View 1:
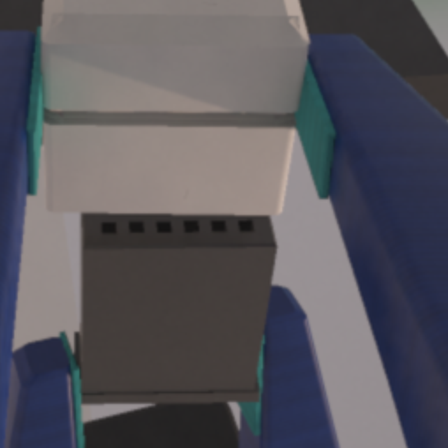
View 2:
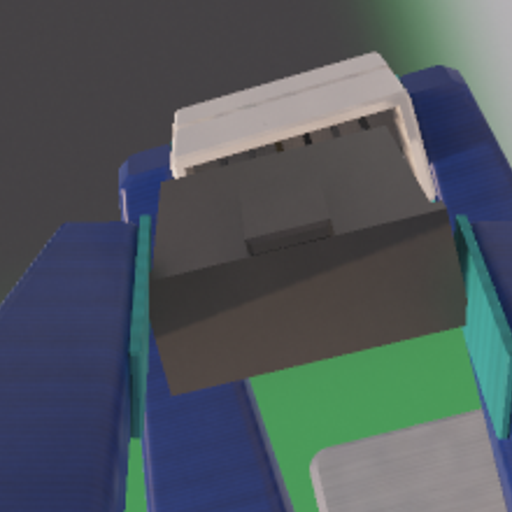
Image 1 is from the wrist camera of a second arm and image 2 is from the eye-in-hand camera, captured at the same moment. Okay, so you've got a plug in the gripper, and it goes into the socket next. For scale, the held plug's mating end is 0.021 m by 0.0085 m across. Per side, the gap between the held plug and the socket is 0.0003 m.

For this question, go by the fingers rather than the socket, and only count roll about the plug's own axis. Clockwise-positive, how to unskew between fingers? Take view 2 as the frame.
+14°

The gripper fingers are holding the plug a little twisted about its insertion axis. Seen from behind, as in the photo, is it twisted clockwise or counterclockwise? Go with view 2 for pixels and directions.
Counterclockwise

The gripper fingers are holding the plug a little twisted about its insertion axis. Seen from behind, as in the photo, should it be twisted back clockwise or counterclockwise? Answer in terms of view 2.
Clockwise

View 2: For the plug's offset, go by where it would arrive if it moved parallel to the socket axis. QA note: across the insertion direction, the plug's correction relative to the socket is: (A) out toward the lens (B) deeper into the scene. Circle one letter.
B

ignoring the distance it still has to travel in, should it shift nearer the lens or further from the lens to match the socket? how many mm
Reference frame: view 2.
further from the lens, 1.2 mm

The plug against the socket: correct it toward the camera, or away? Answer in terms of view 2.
away

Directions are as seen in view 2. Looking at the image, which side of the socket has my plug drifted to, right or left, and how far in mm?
Left, 2.2 mm

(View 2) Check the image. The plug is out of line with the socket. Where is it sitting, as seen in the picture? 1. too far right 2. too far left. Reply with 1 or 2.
2

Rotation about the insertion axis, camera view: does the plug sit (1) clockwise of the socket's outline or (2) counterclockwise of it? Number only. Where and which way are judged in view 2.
1

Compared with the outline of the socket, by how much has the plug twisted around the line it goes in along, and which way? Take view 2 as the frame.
Clockwise, 2°.

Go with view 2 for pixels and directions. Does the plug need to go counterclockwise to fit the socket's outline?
Yes
